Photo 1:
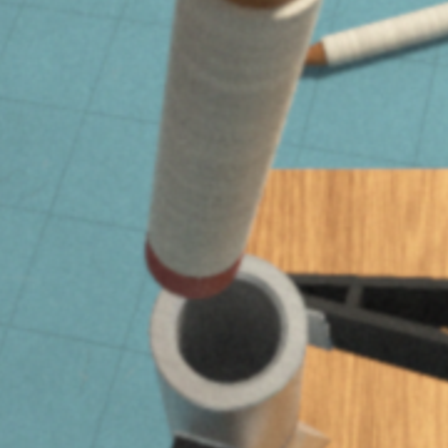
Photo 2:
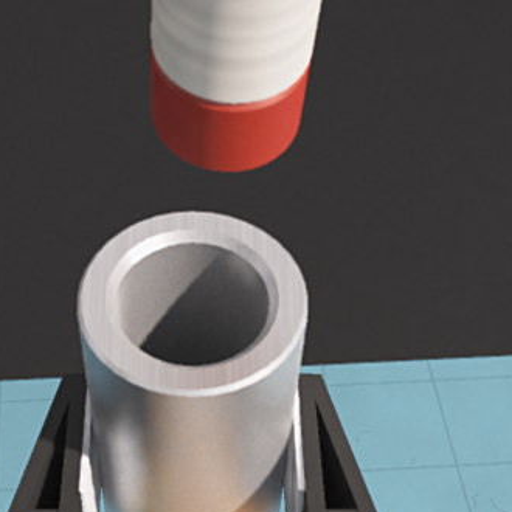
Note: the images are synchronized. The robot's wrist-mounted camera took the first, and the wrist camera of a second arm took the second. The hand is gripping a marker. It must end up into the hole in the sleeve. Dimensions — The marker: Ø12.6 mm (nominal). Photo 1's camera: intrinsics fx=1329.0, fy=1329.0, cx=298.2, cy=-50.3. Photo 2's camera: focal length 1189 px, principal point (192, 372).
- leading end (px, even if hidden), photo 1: (193, 253)
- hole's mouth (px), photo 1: (228, 327)
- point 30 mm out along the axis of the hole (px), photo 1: (223, 253)
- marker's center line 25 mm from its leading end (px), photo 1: (209, 178)
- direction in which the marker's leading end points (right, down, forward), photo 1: [-0.14, 0.53, 0.84]
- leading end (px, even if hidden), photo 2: (224, 119)
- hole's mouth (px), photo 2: (192, 296)
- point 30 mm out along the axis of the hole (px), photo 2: (192, 52)
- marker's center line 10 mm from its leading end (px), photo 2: (232, 35)
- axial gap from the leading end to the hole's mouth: 17.9 mm
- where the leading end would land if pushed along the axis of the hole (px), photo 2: (220, 252)
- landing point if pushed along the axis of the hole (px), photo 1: (198, 297)

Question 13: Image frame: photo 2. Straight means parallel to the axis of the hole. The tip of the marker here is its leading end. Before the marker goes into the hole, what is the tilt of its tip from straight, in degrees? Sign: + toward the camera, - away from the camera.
-6°

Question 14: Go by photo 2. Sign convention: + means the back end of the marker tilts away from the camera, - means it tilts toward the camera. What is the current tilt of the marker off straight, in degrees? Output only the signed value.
-6

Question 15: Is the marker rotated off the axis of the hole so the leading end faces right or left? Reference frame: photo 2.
left

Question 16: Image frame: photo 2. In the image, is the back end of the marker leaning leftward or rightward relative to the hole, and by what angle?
Rightward, 2°

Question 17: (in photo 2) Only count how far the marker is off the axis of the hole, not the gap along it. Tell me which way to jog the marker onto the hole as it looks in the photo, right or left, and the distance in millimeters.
Left, 2.7 millimeters

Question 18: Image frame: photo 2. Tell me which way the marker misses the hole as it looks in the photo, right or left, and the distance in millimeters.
Right, 2.7 millimeters

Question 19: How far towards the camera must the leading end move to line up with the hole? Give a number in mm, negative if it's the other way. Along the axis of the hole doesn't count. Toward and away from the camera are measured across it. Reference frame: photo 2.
+5.5

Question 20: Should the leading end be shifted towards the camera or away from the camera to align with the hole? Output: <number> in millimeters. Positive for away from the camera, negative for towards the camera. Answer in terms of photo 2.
-5.5

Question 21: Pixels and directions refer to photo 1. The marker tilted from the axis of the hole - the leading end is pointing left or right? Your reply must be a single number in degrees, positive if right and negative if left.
-6

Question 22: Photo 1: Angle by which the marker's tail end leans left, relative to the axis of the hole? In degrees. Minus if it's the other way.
-6
